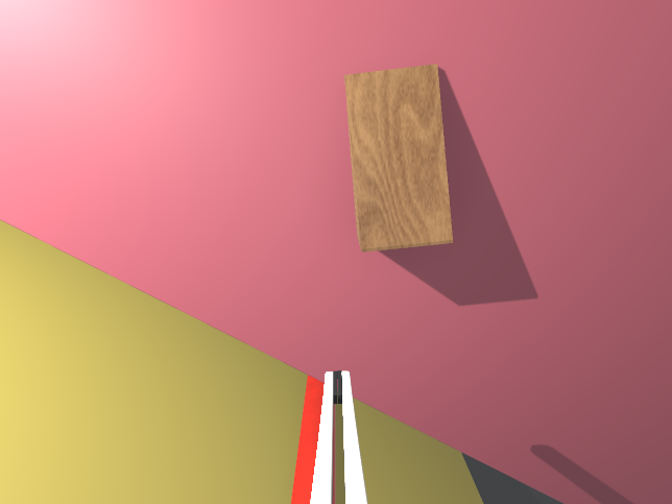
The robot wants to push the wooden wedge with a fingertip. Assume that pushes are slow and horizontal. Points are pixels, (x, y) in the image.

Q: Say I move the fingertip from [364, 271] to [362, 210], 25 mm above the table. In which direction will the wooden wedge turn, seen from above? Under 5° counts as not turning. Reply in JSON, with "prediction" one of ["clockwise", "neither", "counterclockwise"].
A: {"prediction": "clockwise"}
